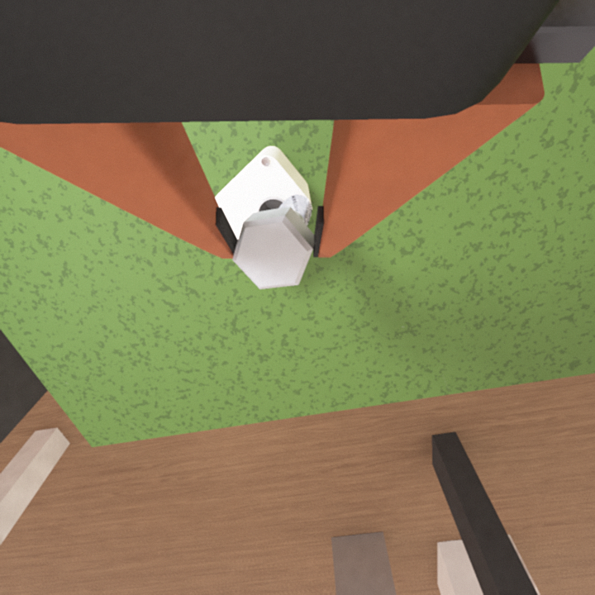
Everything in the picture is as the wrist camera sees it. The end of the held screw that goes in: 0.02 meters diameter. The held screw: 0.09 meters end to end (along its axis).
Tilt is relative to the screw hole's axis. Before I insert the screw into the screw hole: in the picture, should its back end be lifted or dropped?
Dropped

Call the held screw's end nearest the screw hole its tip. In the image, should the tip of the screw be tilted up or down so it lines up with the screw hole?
up

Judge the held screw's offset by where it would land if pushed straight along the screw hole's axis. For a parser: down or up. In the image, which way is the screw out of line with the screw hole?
up

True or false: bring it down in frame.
True

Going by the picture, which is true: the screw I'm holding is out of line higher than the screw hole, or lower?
higher

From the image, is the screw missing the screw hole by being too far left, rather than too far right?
No

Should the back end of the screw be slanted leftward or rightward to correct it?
It should be slanted rightward.

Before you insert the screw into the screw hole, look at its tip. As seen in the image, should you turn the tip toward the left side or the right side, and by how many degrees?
The left side, 8 degrees
